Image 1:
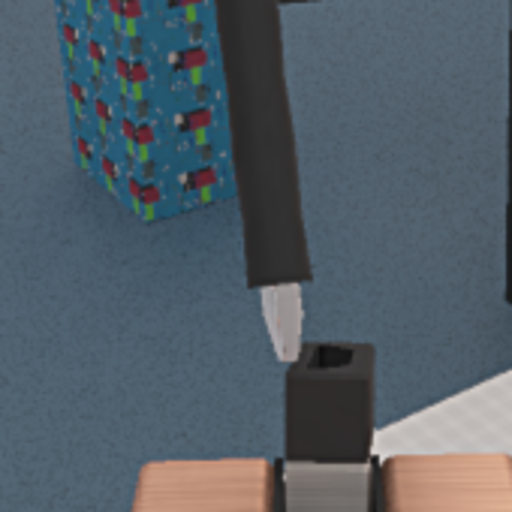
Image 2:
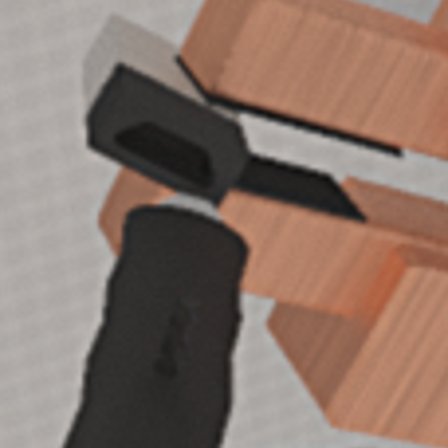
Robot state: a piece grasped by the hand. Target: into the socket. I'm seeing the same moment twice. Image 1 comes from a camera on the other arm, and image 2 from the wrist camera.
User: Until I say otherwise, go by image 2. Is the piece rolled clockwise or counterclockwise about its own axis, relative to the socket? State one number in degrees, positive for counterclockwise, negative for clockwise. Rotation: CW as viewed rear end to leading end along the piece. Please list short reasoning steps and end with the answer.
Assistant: Across its leading end, its midline runs from (169, 195) to (216, 210)
Matched to the socket, that would run from (171, 191) to (214, 215)
So it's rolled about 14° counterclockwise
Answer: 14
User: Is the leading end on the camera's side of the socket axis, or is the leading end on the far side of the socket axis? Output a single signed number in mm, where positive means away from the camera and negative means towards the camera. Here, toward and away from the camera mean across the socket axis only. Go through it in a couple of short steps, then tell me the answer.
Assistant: Image 2: leading end at (192, 203), socket at (169, 151)
Image 1: leading end at (289, 360), socket at (331, 356)
Let g be the gap along the axis, d the offset away from image 2's camera, and s the offset to the right in image 2
s ≈ 1.2 mm
In image 2 it looks 5.3 mm out along the axis: 0.39 g + 0.92 d - 0.01 s = 5.3
In image 1 it looks -0.3 mm out along the axis: 0.98 g - 0.12 d - 0.16 s = -0.3
Solving: g = 0.6 mm, d = 5.5 mm
Answer: 5.5
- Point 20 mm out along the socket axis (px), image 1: (331, 136)
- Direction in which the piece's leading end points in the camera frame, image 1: [0.12, 0.98, -0.15]
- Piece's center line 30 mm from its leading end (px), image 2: (159, 378)
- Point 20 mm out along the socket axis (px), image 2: (187, 243)
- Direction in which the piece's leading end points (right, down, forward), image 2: [0.15, -0.36, 0.92]
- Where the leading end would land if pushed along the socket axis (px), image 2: (192, 200)
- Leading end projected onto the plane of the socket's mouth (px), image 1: (289, 366)
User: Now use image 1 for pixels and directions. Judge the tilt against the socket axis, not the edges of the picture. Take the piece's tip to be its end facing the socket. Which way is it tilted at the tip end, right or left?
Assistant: right
